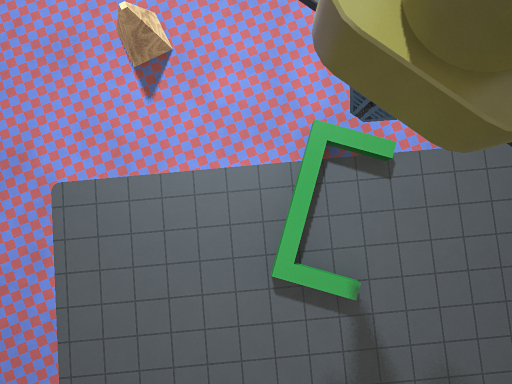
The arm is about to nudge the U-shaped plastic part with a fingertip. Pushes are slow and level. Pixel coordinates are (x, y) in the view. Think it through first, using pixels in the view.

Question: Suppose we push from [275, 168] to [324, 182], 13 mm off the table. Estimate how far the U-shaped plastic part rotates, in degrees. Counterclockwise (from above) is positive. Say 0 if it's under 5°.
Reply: Center of mass: [319, 204]
Looking along the push, its line passes 22 mm left of the center of mass.
Pushing on the left turns it clockwise.
Answer: -16
